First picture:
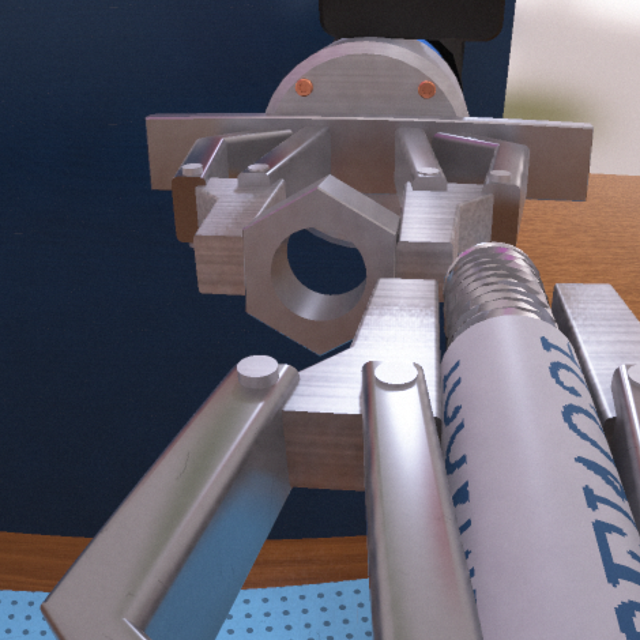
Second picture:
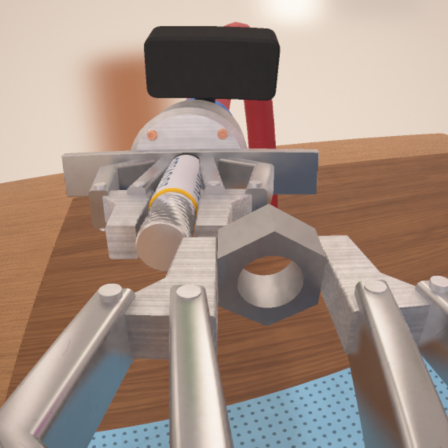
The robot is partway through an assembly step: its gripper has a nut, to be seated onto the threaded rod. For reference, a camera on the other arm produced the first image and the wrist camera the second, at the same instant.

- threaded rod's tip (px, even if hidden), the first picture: (491, 285)
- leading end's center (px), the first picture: (318, 275)
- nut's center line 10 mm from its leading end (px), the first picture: (326, 258)
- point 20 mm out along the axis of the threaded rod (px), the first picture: (482, 240)
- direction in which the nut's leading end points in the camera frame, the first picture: [0.01, 0.25, -0.97]
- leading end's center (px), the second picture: (265, 251)
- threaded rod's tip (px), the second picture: (162, 247)
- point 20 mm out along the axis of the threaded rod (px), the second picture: (150, 285)
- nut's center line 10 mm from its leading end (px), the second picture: (269, 274)
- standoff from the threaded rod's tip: 2.4 mm
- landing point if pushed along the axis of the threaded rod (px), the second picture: (264, 247)
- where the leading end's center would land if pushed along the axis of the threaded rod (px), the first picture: (315, 281)
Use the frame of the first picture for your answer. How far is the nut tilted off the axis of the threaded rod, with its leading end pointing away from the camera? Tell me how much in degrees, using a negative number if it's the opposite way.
-7
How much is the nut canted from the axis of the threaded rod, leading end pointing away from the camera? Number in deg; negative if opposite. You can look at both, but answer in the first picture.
-7
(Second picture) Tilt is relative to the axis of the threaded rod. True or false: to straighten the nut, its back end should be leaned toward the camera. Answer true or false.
true
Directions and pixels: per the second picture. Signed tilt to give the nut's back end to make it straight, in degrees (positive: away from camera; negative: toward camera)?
-7°
